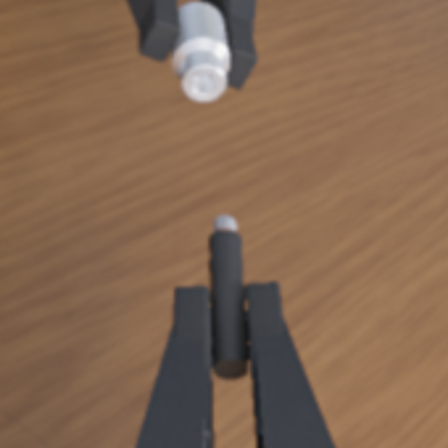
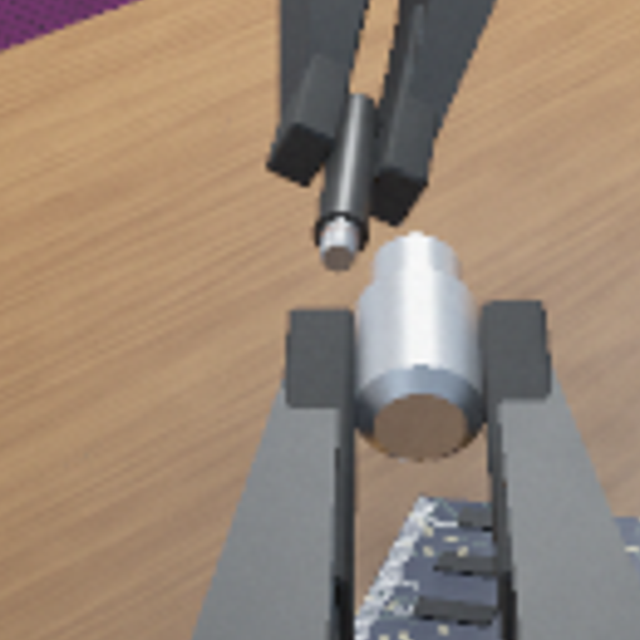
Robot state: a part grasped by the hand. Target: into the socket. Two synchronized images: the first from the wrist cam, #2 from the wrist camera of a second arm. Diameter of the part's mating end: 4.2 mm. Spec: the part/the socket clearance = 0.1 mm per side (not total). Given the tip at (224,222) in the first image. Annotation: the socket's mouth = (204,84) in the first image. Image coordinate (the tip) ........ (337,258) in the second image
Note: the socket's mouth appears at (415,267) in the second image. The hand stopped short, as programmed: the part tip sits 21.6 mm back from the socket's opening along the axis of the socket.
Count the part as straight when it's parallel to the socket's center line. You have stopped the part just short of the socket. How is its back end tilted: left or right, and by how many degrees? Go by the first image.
Left, 4°

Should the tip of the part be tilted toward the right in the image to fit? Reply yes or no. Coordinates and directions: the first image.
no

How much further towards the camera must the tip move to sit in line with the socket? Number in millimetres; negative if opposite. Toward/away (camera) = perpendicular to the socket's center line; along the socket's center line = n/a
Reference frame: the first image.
17

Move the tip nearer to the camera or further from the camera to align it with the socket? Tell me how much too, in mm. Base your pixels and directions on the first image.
nearer, 17 mm

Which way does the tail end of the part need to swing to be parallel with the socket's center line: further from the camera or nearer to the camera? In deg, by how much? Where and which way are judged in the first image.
nearer, 2 deg

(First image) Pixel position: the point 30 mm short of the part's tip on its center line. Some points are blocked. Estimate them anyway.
(229,346)

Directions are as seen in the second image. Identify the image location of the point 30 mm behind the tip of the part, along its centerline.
(354,131)

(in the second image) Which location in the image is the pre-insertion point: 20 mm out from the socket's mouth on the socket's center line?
(413,157)

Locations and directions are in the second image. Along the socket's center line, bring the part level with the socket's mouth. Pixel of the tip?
(333,381)

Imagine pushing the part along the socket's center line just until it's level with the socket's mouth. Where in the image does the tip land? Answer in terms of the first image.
(213,152)

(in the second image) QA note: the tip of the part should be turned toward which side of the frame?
Right

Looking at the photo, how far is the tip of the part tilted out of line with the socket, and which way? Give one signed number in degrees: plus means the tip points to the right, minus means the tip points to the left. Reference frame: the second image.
-3°

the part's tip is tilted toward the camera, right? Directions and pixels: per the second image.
yes
